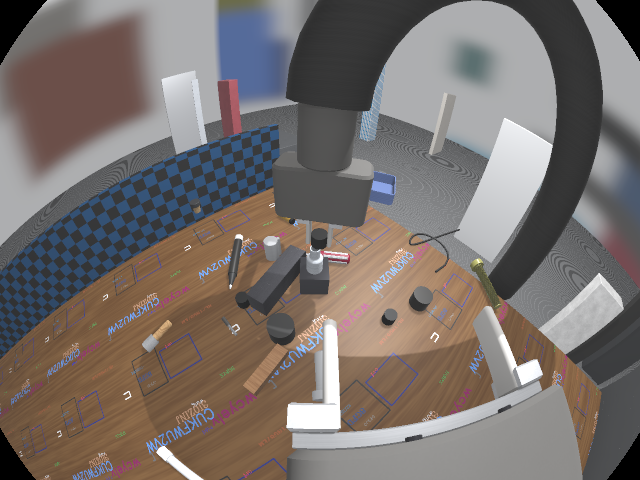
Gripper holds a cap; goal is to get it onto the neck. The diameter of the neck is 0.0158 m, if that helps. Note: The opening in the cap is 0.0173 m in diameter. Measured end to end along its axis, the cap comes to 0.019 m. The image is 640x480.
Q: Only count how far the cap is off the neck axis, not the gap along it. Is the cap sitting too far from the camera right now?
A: No

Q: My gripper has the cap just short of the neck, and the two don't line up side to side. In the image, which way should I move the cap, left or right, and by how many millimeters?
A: Left, 5.1 mm
